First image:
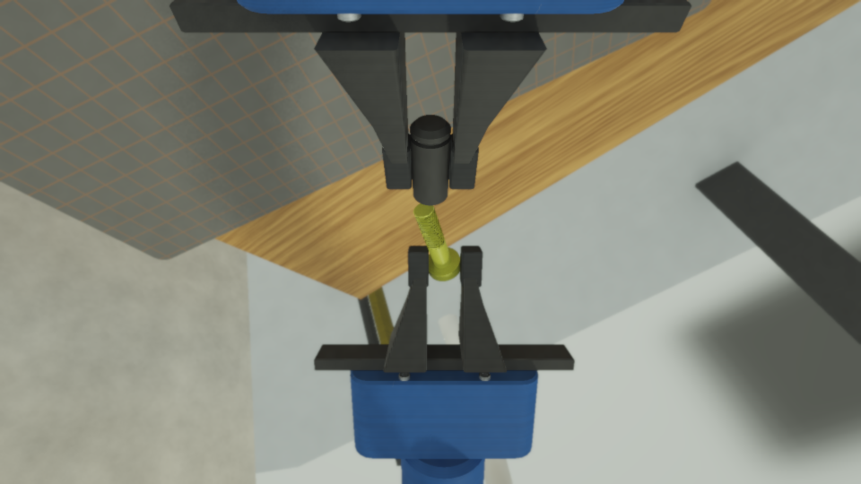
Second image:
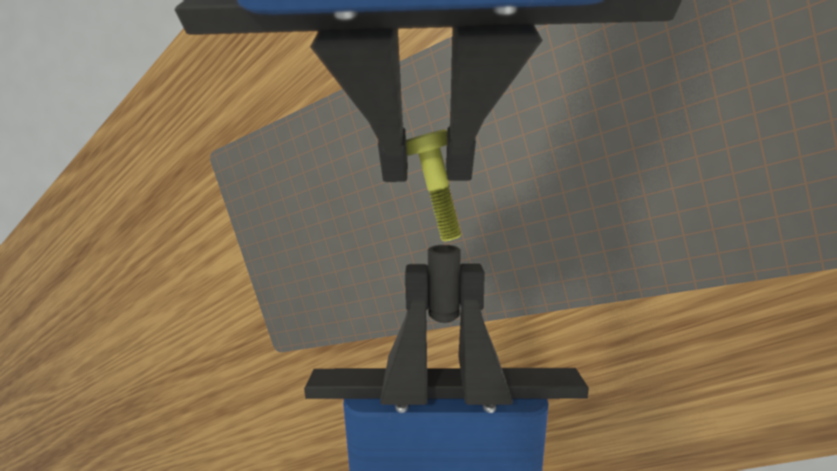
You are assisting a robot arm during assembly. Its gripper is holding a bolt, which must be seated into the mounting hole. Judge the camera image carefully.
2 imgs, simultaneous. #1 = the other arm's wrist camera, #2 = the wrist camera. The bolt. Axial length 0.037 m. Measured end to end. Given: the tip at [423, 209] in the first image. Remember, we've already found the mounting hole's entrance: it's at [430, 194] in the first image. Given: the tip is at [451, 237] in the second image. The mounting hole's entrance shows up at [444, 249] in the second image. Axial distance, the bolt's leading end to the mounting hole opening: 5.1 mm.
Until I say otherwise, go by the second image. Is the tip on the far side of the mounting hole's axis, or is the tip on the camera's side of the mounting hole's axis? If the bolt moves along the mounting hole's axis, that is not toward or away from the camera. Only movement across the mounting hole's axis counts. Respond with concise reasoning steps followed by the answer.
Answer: The second image: tip at [451, 237], mounting hole at [444, 249]
The first image: tip at [423, 209], mounting hole at [430, 194]
Let g be the gap along the axis, d the offset away from the second image's camera, and s the offset to the right in the second image
s ≈ 2.7 mm
In the second image it looks 4.2 mm out along the axis: 0.95 g + 0.3 d = 4.2
In the first image it looks 5.4 mm out along the axis: 0.75 g - 0.66 d + 0.04 s = 5.4
Solving: g = 5.1 mm, d = -2.2 mm
=> Camera's side
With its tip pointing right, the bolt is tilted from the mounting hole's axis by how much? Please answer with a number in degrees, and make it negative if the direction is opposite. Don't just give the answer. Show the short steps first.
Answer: Tip at [451, 237]
30 mm back along its center line: [430, 155]
If it were straight, that would be at [451, 152]
The difference has a component of 21.3 px left
At about 2.93 px/mm, that's 21.3 / 2.93 = 7.3 mm
Its tail end leans asin(7.3 / 30) = 14° that way, so its tip points right
=> 14
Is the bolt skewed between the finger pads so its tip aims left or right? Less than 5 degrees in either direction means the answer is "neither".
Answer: Right
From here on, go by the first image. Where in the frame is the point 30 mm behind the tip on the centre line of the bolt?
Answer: [441, 258]
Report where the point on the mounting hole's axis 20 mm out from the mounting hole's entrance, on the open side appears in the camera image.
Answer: [430, 232]
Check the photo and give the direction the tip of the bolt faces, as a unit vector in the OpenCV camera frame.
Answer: [-0.24, -0.63, -0.74]
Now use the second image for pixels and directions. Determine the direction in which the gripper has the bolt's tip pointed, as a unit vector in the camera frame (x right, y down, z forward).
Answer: [0.26, 0.93, 0.24]
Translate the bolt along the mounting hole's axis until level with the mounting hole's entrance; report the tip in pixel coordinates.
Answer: [451, 250]
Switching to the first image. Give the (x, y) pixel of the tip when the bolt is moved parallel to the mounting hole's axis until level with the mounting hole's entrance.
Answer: [423, 198]
